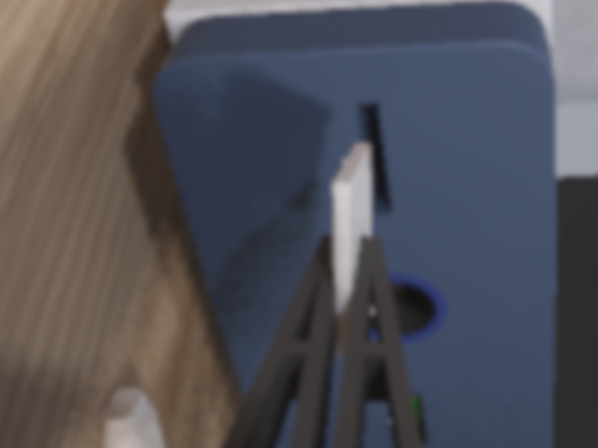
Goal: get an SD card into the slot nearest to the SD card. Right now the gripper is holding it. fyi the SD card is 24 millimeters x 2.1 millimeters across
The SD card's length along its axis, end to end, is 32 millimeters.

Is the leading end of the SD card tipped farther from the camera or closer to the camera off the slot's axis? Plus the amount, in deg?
26.7° farther

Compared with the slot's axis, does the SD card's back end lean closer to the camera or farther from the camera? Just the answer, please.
Closer

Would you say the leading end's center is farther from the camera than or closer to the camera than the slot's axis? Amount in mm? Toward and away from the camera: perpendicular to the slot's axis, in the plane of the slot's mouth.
4.4 mm closer

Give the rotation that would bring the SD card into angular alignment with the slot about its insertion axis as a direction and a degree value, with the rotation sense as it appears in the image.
anticlockwise 3.8 deg

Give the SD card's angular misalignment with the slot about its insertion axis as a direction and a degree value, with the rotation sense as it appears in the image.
clockwise 3.8 deg

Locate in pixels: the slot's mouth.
(374, 161)

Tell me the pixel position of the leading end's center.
(363, 215)

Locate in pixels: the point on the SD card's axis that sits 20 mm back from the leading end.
(351, 248)

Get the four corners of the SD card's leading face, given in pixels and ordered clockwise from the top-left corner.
(356, 143), (369, 143), (371, 284), (358, 284)

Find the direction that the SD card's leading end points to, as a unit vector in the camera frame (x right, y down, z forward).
[0.01, -0.07, 1.00]

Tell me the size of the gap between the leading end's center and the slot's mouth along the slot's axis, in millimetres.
20.6

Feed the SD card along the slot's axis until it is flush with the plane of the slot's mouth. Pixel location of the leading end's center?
(373, 141)

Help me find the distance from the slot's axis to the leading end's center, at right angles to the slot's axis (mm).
4.5
